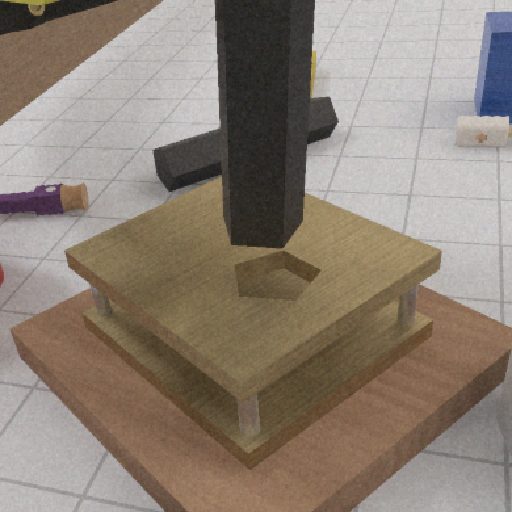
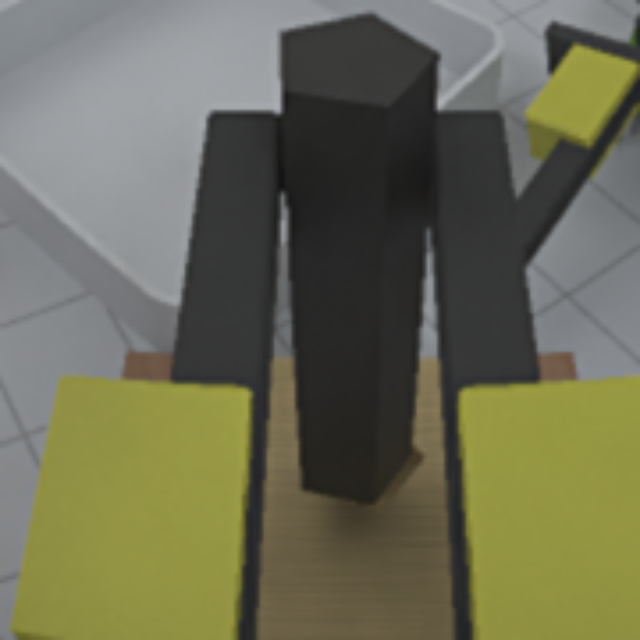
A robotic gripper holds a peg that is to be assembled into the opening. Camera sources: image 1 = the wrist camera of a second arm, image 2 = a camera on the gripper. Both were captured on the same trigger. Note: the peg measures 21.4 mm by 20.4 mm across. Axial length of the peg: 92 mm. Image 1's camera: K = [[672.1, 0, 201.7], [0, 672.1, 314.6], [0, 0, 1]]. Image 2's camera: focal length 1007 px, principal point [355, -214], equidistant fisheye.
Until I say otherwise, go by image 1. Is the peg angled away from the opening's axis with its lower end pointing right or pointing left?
left
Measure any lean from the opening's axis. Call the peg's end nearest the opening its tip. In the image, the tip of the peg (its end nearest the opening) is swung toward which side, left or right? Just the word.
left
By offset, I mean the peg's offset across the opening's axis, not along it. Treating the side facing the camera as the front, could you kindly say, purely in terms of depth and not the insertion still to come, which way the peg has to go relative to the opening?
Toward the front
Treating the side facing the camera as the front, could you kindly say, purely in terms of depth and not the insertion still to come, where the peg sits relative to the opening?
Behind it
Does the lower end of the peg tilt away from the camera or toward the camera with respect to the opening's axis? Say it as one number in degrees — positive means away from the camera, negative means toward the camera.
+4
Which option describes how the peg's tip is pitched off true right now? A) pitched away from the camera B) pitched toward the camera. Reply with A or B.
A
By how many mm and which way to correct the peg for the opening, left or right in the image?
2.8 mm right
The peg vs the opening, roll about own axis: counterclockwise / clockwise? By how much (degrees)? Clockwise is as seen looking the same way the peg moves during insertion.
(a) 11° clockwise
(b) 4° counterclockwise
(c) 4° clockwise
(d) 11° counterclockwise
b
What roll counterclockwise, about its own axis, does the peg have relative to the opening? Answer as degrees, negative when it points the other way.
+4
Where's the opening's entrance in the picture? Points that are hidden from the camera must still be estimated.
[274, 275]
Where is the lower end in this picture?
[261, 226]
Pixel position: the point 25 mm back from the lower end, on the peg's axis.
[261, 140]
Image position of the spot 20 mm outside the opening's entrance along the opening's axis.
[270, 210]
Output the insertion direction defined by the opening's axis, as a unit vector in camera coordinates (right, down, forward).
[0.11, 0.78, 0.61]
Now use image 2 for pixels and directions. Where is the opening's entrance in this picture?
[360, 457]
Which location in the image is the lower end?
[349, 459]
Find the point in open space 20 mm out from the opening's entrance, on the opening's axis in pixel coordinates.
[360, 409]
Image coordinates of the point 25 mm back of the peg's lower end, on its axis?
[350, 381]
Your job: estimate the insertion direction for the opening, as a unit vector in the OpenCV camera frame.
[0.00, 0.91, 0.42]
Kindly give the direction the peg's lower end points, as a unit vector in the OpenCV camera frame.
[-0.01, 0.95, 0.33]
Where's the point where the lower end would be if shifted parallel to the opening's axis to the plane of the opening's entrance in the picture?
[350, 485]
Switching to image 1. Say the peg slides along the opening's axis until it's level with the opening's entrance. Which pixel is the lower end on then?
[263, 263]
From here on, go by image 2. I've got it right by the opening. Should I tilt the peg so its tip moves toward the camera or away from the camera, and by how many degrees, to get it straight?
Tip away from the camera, 6°
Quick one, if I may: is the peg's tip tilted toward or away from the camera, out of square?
Toward
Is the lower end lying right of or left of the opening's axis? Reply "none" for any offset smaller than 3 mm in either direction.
none
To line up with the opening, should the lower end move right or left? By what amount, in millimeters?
1.9 mm right
